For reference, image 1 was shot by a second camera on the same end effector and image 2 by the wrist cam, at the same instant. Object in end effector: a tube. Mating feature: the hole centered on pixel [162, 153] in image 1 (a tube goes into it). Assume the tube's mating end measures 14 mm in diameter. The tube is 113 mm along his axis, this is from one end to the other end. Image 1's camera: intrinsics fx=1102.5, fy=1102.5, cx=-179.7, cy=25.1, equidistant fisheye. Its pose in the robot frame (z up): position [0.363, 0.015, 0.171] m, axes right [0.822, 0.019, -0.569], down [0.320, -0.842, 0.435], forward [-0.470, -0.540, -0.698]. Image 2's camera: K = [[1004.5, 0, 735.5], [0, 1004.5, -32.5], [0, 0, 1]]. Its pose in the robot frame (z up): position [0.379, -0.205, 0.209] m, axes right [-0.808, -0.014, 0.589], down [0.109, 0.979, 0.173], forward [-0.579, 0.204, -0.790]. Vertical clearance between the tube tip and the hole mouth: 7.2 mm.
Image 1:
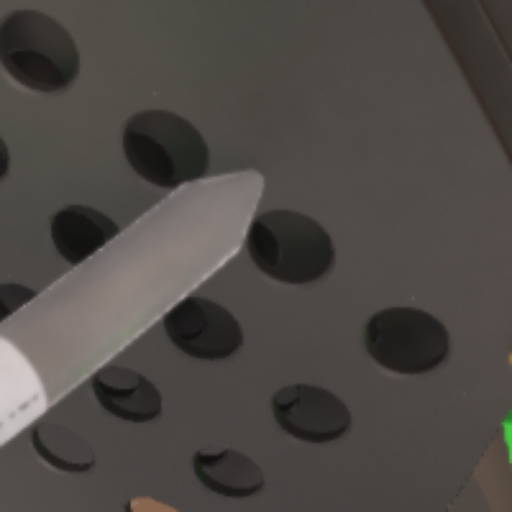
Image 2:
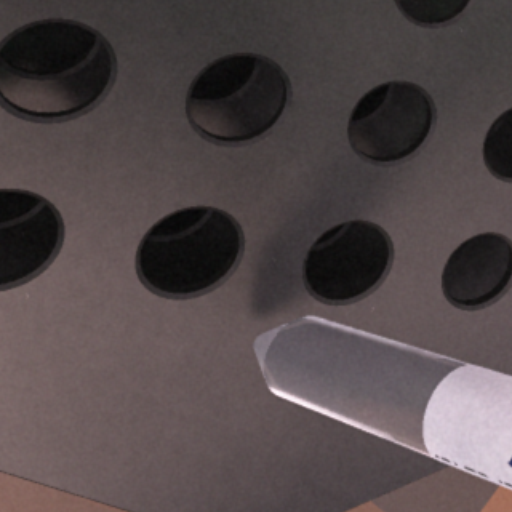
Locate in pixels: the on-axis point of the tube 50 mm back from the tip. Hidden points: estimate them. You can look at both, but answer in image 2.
(435, 404)

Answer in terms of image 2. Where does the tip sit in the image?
(262, 343)

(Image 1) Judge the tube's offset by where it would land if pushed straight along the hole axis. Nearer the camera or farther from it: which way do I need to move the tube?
Farther from it.

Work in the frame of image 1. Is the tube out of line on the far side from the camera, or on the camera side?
On the camera side, 10.8 mm.

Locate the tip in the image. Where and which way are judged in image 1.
(255, 179)

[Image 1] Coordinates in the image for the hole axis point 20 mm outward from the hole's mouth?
(121, 216)

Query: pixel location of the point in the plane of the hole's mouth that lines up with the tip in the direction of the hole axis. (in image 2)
(254, 325)

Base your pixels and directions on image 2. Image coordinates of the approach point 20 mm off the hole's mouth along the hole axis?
(380, 306)

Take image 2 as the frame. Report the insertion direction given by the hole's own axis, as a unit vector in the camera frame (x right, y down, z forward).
[-0.59, -0.17, 0.79]

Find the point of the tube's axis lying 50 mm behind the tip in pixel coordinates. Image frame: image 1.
(42, 352)

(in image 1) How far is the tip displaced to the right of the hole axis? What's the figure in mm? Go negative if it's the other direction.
+16.4

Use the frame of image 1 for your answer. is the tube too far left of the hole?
no

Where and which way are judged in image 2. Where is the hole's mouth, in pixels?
(349, 263)

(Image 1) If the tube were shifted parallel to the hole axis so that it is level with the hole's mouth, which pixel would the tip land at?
(267, 156)

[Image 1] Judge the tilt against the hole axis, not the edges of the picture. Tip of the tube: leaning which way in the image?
Right

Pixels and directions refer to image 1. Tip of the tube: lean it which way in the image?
Left

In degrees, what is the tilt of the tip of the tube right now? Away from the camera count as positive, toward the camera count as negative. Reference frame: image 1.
-13°

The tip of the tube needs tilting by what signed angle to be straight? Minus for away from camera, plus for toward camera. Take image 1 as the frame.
-13°

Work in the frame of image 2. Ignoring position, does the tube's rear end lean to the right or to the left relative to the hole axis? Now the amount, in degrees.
Right, 21°

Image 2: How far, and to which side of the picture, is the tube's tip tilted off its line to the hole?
21° to the left
